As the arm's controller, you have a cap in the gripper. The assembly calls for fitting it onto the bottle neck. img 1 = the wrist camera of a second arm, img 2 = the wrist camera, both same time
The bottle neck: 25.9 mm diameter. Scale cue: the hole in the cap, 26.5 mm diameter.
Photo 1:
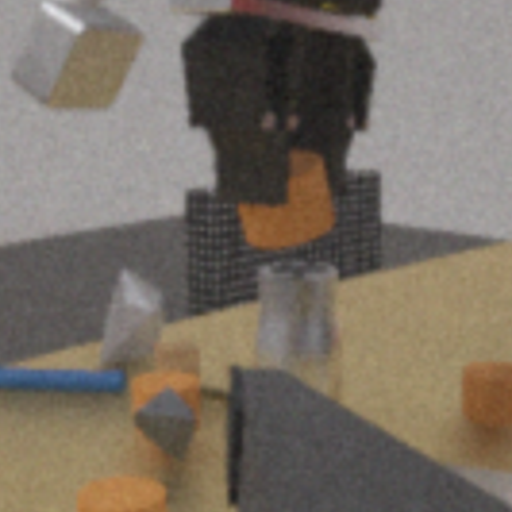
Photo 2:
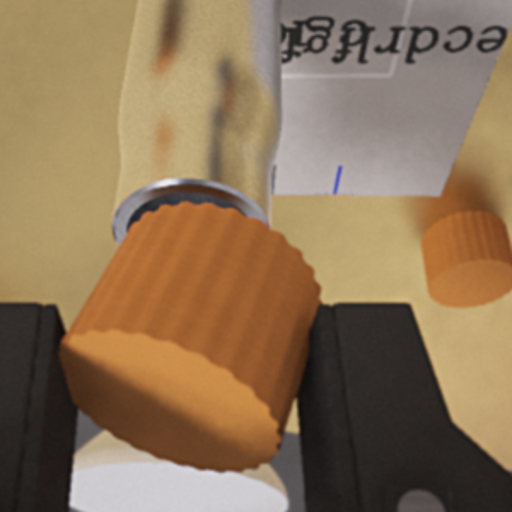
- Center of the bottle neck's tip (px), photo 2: (190, 238)
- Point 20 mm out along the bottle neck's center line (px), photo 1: (298, 210)

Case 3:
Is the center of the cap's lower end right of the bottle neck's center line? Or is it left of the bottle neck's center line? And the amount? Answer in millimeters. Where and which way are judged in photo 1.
2.5 mm left

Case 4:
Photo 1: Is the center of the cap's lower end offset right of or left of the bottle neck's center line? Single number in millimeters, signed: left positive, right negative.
2.5
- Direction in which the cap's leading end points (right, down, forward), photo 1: [0.24, 0.85, 0.47]
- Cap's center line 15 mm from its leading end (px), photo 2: (182, 366)

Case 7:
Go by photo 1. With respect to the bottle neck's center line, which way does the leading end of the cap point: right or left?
Right

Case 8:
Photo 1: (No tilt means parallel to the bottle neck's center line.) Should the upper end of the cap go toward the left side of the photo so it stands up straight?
No
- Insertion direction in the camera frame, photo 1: [0.01, 0.96, 0.29]
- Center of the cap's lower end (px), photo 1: (290, 228)

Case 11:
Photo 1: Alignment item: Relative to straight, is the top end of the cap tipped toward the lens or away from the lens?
The top end is tipped 12° toward the lens.

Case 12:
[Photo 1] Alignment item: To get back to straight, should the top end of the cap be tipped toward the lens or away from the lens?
The top end should be tipped 12° away from the lens.
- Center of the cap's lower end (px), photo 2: (218, 285)
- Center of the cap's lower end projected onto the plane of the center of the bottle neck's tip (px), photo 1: (291, 265)
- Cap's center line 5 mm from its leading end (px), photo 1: (287, 215)

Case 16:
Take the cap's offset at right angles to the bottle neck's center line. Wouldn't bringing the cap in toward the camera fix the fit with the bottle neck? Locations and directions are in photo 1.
Yes

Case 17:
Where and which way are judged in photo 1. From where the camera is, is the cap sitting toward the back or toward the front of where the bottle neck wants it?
back
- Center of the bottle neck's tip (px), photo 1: (298, 269)
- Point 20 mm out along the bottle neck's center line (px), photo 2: (182, 344)
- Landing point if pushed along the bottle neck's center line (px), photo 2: (222, 218)
